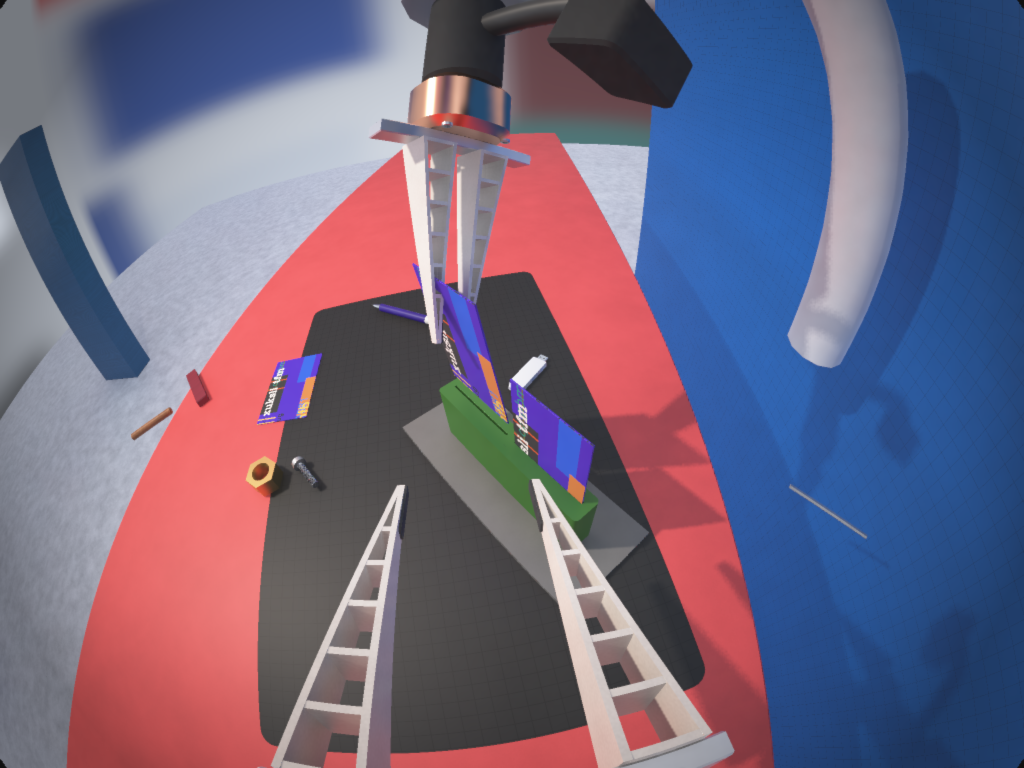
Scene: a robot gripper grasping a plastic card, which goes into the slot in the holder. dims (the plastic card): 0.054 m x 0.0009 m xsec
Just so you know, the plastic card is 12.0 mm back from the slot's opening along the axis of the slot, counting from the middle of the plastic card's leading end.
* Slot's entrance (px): [479, 408]
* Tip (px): [480, 397]
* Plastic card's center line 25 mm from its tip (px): [470, 370]
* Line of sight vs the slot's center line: 42 degrees
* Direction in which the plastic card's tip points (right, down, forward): [0.15, 0.63, 0.76]
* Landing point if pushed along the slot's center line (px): [482, 410]
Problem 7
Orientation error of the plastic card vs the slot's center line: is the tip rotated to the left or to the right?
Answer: Right
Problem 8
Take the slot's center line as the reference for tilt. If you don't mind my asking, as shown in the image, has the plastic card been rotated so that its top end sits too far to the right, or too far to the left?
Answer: Its top end sits 7° too far to the left.
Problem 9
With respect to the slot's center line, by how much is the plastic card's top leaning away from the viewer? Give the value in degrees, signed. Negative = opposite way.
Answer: -4
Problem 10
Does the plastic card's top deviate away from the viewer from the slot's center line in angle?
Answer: No
